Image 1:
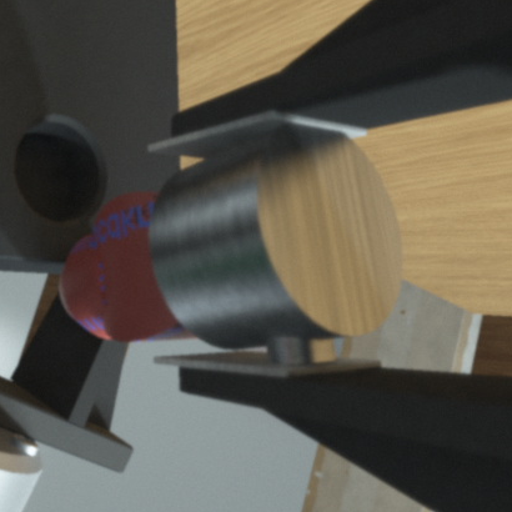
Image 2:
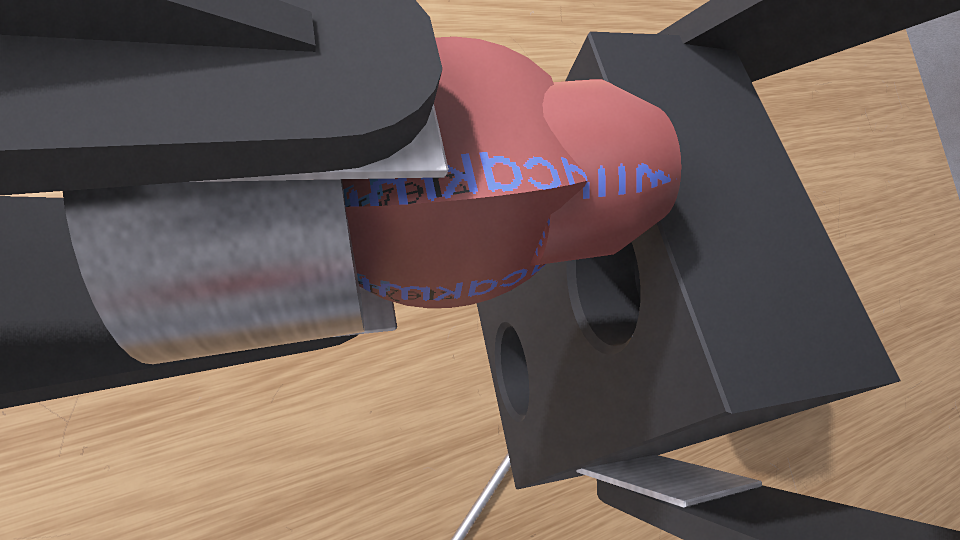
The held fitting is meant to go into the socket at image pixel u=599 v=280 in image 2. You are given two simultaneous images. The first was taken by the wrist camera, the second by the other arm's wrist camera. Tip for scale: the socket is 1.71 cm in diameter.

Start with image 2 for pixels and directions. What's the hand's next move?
Swing the held fitting's tail end 3.0° up in the image and 5.4° toward the camera, pivoting on its leading end. Shift the held fitting 12.6 mm down in the image and 15.9 mm away from the camera. Then slide it straight in.

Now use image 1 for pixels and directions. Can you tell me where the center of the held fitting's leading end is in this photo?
[88, 290]

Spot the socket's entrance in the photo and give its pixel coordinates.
[61, 170]

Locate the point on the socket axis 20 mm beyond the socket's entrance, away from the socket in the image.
[139, 144]

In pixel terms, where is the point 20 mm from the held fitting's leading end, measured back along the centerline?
[171, 268]

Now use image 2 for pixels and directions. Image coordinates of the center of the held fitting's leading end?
[650, 164]

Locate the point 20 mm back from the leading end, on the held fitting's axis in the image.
[453, 184]

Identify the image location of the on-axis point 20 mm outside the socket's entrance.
[447, 295]

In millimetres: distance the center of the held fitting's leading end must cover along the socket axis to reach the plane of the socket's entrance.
2.0 mm

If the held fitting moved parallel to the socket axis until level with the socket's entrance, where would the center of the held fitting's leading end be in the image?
[667, 163]

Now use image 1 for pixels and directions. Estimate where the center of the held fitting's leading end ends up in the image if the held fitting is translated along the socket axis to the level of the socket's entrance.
[81, 291]
